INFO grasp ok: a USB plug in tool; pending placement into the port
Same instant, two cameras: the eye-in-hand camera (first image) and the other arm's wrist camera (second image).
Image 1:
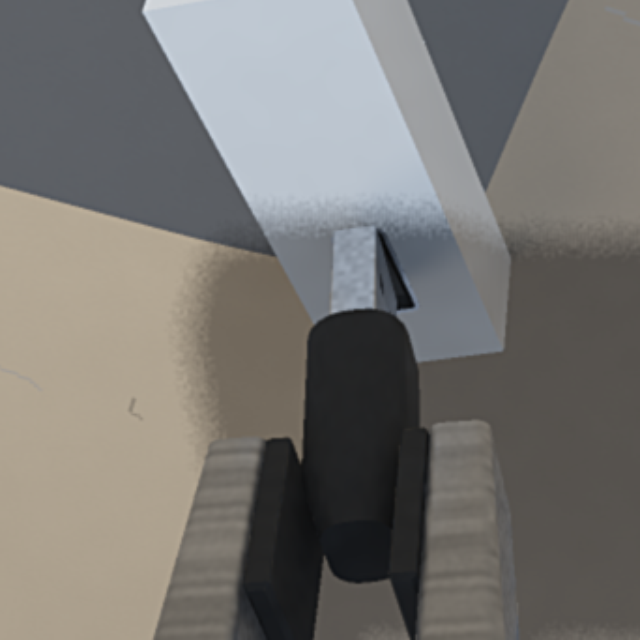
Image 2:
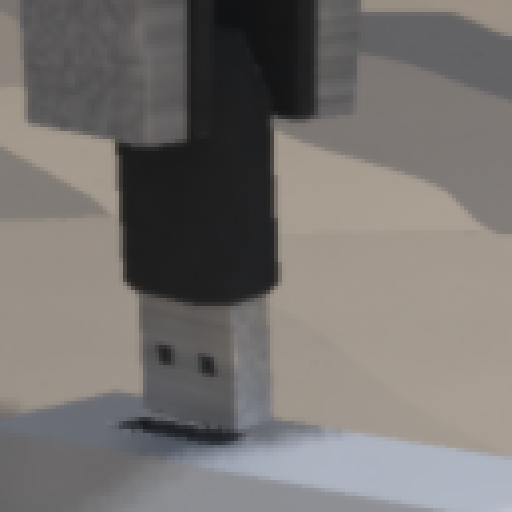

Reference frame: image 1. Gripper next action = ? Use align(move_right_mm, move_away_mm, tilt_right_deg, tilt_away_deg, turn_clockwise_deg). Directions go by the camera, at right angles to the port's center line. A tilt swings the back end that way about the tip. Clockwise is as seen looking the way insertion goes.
align(1.2, 3.0, -6, 4, -7)
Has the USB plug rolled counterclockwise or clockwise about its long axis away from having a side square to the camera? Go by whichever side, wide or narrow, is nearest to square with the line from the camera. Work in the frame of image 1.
Counterclockwise
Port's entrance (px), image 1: (376, 273)
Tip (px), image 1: (365, 266)
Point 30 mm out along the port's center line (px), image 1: (338, 516)
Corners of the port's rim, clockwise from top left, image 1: (333, 237), (380, 230), (416, 307), (372, 313)
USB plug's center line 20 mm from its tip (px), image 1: (363, 418)
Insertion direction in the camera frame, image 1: [0.03, -0.69, 0.72]
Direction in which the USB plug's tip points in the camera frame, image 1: [-0.09, -0.66, 0.75]
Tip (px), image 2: (208, 415)
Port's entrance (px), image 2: (180, 430)
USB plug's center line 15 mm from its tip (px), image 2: (200, 253)
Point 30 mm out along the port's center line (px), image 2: (186, 98)
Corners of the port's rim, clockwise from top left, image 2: (106, 425), (143, 416), (254, 435), (218, 445)
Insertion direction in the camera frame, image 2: [-0.05, 0.99, 0.14]
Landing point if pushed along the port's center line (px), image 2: (207, 436)
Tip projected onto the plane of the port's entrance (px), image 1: (367, 253)
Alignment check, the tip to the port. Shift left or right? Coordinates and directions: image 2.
Left
